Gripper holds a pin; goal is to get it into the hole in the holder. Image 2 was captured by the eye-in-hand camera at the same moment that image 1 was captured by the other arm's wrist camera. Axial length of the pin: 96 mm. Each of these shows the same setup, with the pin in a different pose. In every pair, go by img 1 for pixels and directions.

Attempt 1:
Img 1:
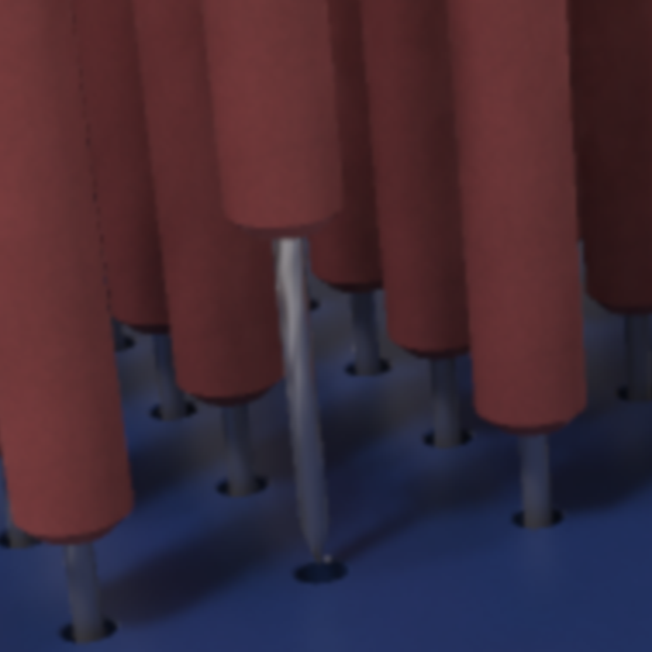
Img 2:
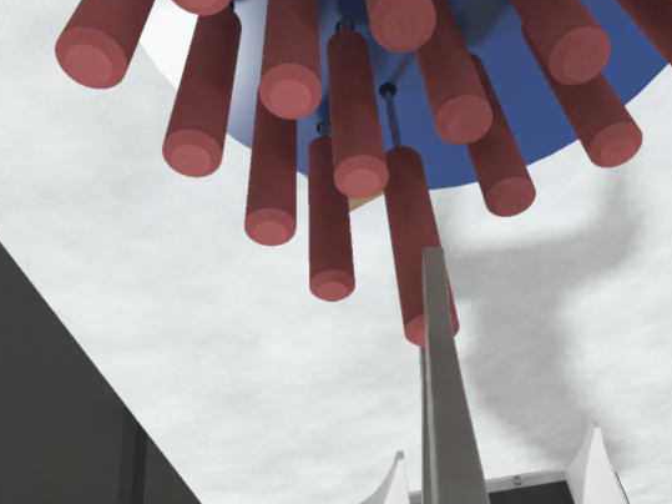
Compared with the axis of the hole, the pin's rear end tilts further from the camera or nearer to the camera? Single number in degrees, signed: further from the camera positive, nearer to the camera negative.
0
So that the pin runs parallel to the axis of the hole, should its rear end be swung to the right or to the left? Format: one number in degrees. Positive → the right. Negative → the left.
0
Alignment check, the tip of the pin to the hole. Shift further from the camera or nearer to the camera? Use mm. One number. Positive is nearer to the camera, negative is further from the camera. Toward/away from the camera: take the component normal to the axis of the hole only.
0.3
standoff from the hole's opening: 0.8 mm

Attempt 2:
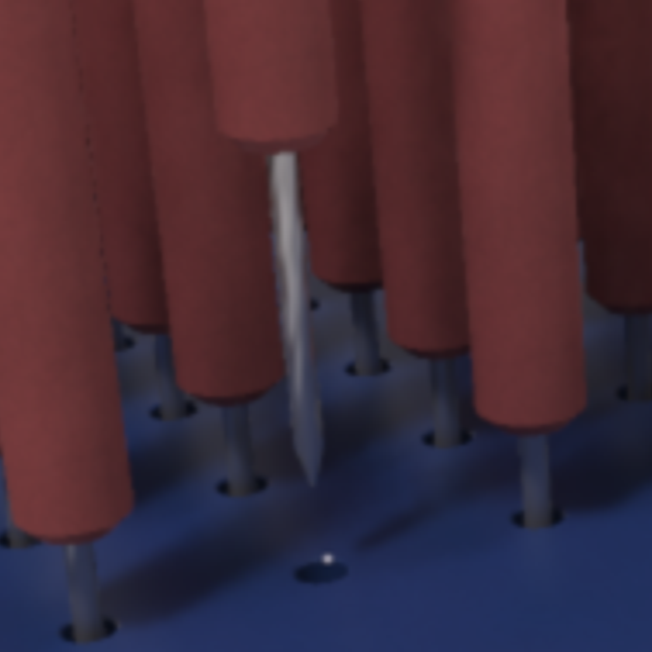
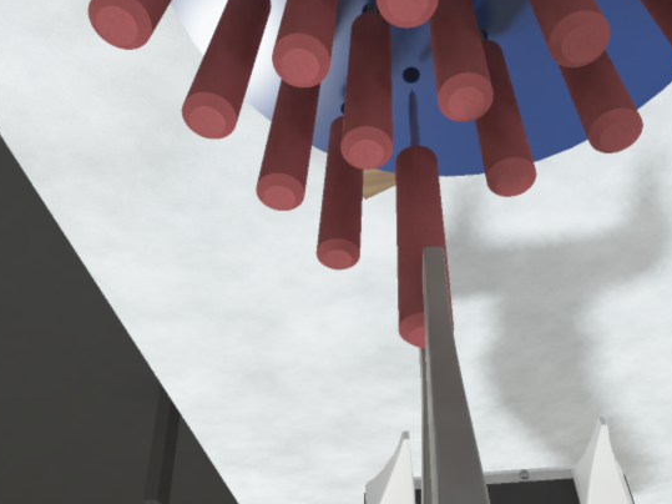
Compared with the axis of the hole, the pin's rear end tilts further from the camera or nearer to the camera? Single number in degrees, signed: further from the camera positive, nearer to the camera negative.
0
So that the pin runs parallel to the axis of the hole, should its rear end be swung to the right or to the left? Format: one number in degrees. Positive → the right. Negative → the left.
0
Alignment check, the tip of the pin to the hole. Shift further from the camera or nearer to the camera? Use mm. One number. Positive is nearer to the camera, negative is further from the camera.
0.0
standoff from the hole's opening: 9.3 mm

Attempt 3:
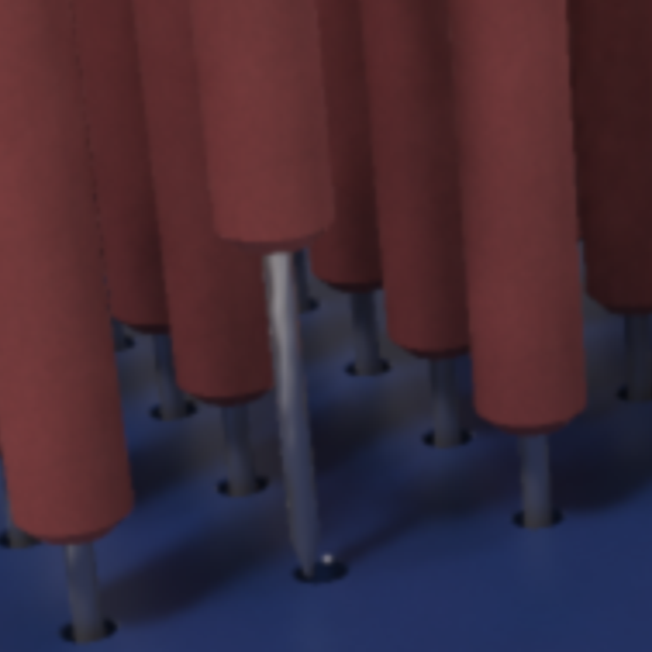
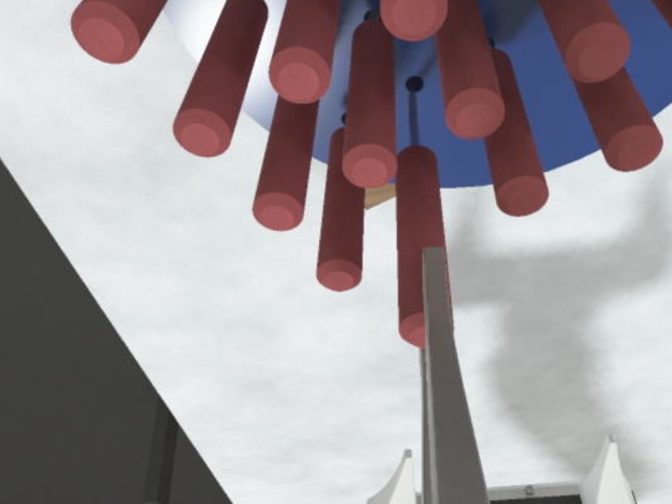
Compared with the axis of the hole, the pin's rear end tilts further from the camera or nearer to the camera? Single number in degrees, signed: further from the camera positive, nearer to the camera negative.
0
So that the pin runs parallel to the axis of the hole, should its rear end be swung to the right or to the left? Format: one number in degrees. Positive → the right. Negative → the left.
0
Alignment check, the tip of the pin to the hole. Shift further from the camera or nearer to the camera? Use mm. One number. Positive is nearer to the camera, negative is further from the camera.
-1.5
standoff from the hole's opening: 0.2 mm
